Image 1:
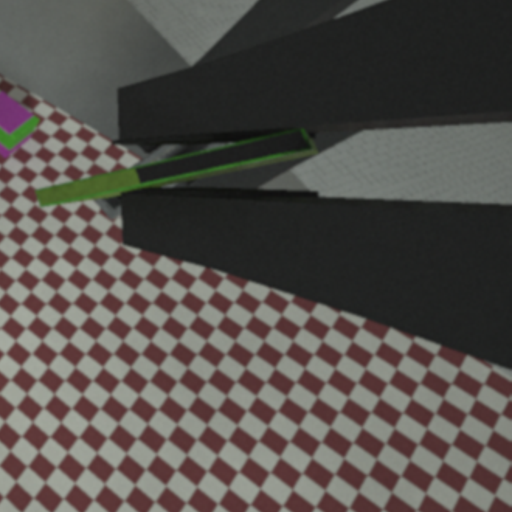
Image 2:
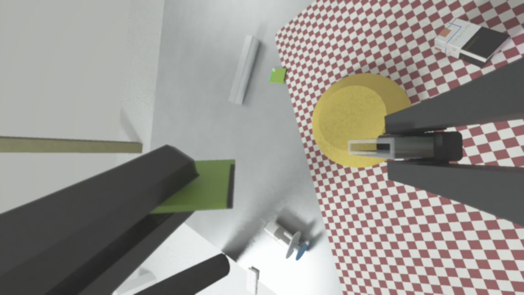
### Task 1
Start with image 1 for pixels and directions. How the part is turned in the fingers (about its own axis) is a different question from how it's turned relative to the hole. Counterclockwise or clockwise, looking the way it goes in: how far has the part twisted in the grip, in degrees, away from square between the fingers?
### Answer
counterclockwise, 15 degrees

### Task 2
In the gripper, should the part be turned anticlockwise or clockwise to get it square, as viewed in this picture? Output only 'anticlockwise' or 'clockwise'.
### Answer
clockwise

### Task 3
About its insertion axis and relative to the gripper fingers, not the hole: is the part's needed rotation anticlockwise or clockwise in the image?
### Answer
clockwise

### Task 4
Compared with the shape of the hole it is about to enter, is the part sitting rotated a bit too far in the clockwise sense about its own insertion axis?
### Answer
Yes

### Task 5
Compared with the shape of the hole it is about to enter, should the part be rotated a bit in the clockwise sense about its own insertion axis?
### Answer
No

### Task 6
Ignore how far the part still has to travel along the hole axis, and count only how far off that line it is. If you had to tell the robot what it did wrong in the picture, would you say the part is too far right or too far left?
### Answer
I'd say it's too far right.

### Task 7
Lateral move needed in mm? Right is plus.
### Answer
-13.4 mm

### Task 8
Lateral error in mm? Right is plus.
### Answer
13.4 mm
